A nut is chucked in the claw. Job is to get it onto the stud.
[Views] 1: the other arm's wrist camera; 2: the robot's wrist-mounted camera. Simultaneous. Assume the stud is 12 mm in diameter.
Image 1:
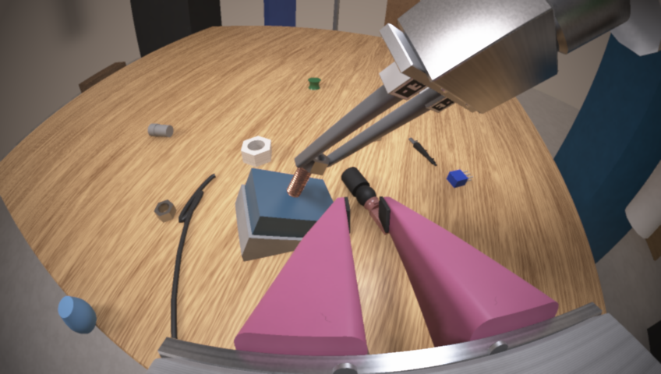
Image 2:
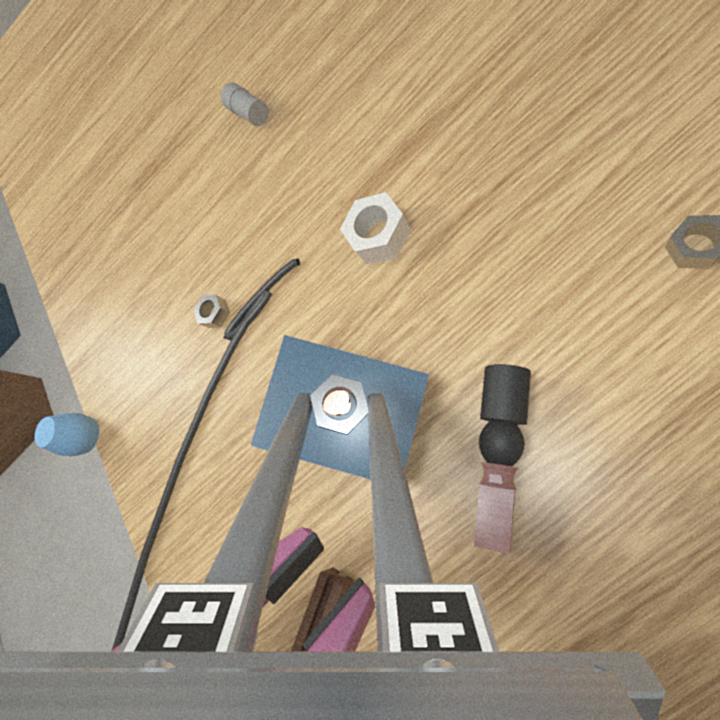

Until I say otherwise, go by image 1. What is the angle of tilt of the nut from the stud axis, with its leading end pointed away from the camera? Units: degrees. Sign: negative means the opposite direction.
-4

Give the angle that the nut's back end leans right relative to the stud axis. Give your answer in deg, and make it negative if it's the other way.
-3
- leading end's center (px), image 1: (312, 167)
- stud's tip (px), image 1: (307, 166)
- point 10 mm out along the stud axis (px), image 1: (312, 155)
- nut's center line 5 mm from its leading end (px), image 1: (314, 161)
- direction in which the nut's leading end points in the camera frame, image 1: [-0.42, 0.78, 0.47]
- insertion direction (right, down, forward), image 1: [-0.45, 0.72, 0.53]
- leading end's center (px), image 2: (339, 406)
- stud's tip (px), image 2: (334, 399)
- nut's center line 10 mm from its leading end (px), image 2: (339, 403)
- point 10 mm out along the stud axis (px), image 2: (332, 398)
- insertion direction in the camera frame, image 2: [-0.01, 0.14, 0.99]
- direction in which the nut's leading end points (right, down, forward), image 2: [-0.03, 0.23, 0.97]
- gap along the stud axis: 1 mm
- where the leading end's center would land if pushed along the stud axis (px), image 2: (340, 407)
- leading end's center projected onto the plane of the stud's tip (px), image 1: (311, 168)

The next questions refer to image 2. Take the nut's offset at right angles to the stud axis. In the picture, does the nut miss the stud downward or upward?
It misses downward in the picture.

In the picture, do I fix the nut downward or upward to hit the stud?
Fix it upward in the picture.
